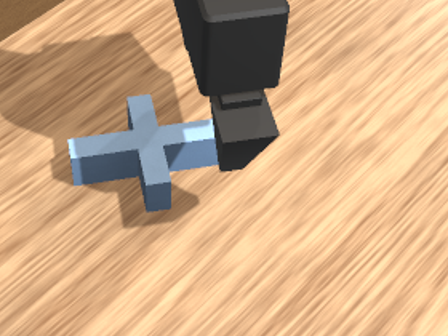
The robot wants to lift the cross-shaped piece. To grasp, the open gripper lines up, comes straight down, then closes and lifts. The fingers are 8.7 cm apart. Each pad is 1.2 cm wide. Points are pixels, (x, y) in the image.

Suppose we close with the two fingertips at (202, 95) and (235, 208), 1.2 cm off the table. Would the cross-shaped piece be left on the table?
No.
